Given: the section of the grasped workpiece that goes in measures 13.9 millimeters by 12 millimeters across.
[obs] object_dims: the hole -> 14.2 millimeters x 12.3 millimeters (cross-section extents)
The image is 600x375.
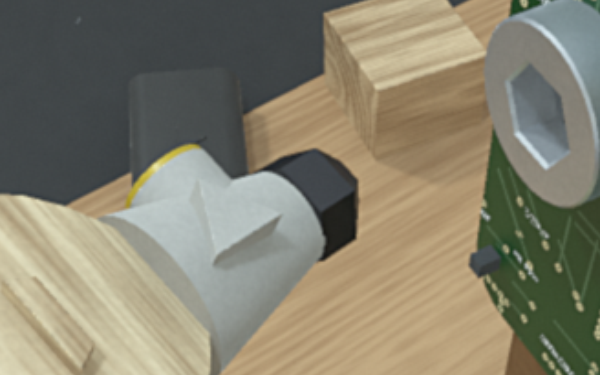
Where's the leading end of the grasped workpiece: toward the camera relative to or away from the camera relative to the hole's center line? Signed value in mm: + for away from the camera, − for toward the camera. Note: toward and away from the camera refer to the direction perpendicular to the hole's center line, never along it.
-2
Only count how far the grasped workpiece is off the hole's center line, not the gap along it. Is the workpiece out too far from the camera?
No
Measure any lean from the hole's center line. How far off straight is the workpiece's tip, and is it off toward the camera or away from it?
18.4°, away from the camera
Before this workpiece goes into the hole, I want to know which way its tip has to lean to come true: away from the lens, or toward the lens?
Toward the lens
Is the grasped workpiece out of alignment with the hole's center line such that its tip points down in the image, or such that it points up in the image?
up
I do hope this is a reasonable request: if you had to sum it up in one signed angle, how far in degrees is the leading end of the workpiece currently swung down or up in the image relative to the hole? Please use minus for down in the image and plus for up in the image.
+8.0°
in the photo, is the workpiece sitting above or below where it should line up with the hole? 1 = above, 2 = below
1
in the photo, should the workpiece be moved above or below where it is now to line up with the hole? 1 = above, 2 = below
2
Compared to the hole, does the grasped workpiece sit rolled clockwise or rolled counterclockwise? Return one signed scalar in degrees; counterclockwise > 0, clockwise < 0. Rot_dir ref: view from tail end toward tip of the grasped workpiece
-16.7
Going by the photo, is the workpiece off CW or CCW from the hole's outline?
It's off 16.7° CW.
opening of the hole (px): (536, 116)
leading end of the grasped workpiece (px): (342, 183)
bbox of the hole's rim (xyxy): [508, 66, 566, 164]
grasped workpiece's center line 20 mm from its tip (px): (224, 257)
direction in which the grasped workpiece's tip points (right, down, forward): [0.65, -0.52, 0.55]
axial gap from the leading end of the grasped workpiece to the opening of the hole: 30 mm
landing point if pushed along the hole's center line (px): (539, 102)
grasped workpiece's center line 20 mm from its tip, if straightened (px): (194, 243)
